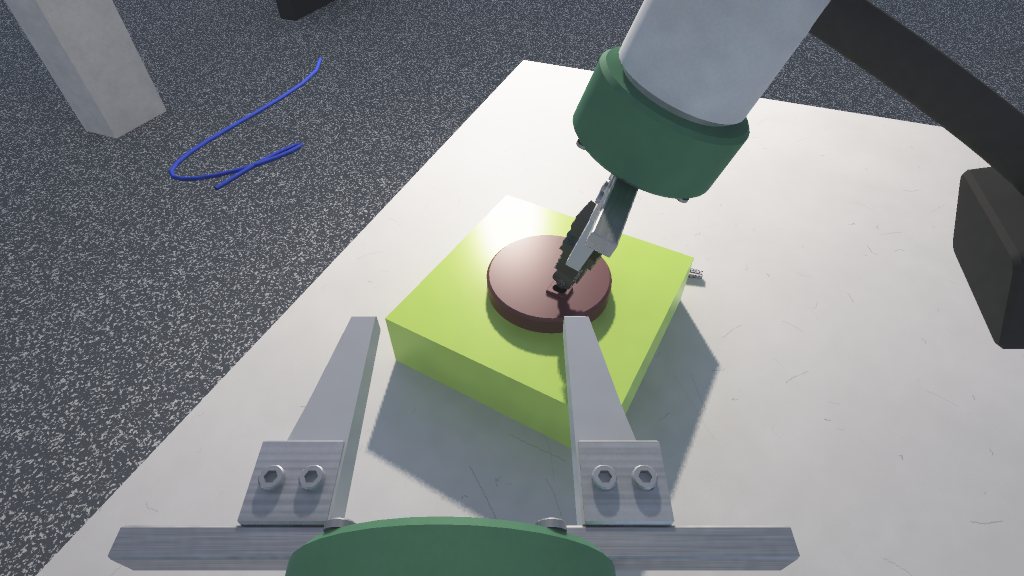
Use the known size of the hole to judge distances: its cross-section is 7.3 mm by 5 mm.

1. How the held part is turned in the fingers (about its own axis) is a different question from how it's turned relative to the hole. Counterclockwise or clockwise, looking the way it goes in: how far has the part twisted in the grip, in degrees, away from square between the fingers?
clockwise, 11 degrees
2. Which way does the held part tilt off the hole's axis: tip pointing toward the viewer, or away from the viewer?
away
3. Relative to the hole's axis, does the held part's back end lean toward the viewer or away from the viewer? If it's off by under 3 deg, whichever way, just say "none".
toward
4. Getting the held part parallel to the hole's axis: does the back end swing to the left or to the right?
left
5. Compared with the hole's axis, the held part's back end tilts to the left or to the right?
right
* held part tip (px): [560, 285]
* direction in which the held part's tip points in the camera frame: [-0.22, 0.49, 0.84]
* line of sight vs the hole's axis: 45 deg
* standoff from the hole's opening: 2 mm
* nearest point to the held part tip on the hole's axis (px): [559, 285]
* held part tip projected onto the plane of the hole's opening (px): [560, 288]
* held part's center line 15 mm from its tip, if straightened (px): [562, 264]
